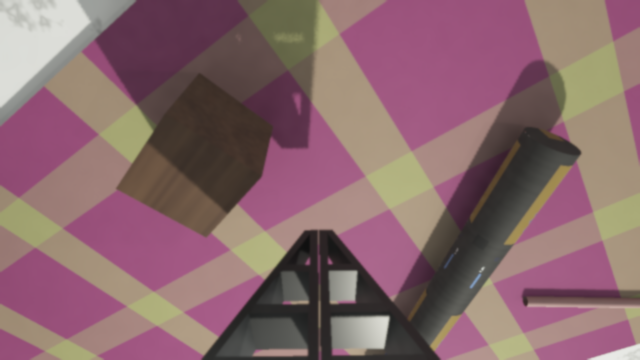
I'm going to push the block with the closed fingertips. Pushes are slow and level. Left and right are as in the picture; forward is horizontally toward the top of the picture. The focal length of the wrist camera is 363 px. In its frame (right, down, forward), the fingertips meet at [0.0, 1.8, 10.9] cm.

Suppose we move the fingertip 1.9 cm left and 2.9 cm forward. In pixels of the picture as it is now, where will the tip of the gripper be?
[245, 157]

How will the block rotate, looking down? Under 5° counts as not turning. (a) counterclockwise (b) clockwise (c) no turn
a

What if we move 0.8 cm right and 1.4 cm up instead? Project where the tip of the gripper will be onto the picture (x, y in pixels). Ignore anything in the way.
[347, 275]
